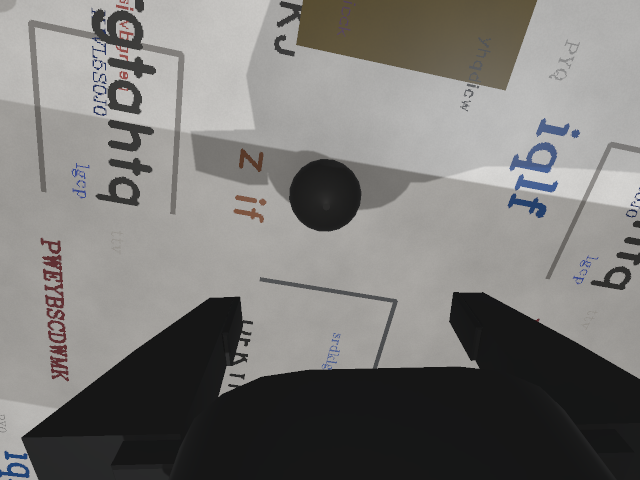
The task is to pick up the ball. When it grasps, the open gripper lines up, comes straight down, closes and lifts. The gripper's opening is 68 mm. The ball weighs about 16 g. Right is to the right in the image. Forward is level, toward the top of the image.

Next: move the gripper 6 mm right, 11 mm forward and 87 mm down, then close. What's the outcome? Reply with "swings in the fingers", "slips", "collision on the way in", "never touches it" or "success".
success

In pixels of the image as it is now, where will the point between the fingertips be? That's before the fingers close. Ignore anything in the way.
(345, 198)

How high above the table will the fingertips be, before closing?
18 mm
